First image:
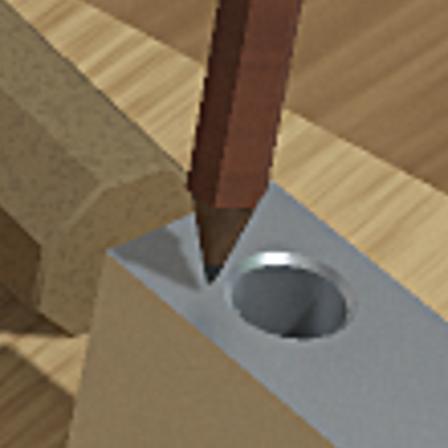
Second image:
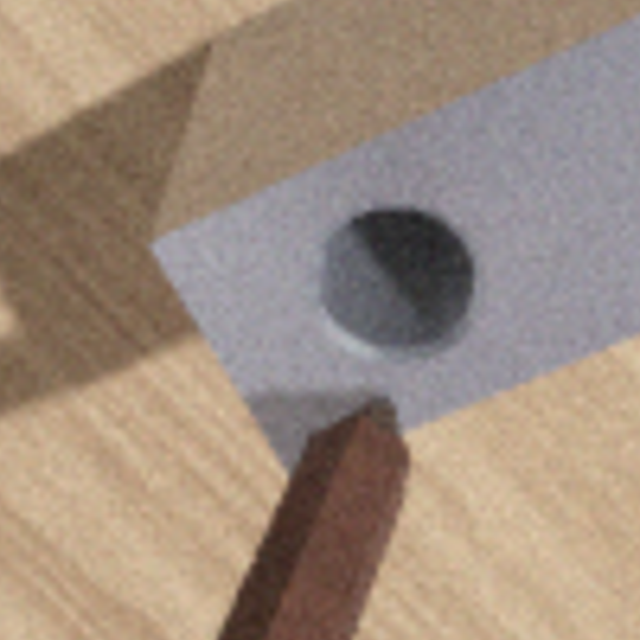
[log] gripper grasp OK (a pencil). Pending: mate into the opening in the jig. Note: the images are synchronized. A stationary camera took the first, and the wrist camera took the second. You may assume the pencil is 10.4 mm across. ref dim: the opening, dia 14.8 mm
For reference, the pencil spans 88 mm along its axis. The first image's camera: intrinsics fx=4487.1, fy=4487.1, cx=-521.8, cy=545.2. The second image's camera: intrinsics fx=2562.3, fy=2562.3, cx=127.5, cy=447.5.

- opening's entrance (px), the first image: [290, 295]
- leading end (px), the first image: [210, 281]
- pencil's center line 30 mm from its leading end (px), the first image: [247, 73]
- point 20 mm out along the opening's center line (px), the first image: [320, 171]
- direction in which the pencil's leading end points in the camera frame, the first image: [-0.06, 0.81, 0.58]
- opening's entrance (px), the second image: [395, 284]
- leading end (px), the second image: [386, 397]
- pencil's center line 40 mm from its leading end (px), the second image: [294, 617]
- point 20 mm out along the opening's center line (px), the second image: [382, 384]
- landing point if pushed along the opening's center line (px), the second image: [388, 385]
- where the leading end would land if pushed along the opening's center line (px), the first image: [206, 296]
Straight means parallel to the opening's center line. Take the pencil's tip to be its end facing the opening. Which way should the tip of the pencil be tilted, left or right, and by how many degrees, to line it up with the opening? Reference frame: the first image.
Left, 2 degrees
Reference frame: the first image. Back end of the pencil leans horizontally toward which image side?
Left
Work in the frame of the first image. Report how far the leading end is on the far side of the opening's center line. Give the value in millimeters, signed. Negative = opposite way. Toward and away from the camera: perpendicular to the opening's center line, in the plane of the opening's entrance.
-4
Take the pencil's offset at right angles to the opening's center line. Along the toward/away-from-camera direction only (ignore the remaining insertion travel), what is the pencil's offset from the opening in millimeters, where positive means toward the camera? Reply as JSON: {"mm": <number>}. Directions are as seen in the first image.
{"mm": 4}
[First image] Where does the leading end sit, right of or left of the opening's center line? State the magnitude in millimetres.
left, 10 mm
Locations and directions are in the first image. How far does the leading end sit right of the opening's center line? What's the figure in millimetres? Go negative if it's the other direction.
-10
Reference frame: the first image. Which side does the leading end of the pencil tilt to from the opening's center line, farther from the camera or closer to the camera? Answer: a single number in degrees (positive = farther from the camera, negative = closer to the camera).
-7
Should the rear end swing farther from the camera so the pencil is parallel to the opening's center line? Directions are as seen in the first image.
no
